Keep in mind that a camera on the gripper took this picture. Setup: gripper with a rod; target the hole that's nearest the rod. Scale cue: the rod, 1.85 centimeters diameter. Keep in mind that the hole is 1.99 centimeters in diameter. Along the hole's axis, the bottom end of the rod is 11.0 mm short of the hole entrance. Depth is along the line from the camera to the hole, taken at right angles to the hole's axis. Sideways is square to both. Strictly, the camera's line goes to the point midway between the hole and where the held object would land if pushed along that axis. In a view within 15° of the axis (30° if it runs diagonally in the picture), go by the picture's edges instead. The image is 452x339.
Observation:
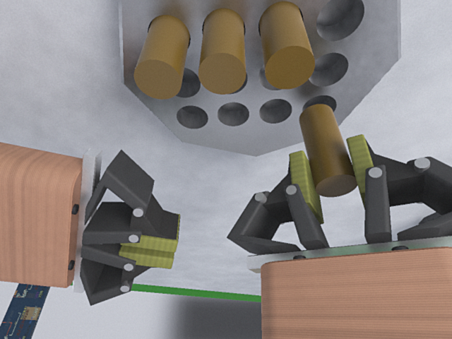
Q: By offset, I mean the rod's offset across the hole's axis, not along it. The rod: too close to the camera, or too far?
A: Too close
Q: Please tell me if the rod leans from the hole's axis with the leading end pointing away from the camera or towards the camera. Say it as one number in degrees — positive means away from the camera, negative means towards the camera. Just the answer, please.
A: 2
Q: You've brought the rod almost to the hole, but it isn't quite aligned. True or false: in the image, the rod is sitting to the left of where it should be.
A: True
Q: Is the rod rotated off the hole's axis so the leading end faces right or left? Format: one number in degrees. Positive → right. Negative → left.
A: -1
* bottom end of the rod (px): (315, 117)
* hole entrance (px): (319, 108)
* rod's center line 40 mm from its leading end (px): (332, 174)
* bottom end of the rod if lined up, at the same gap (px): (322, 121)
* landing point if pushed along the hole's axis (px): (312, 104)
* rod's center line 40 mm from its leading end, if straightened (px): (330, 176)
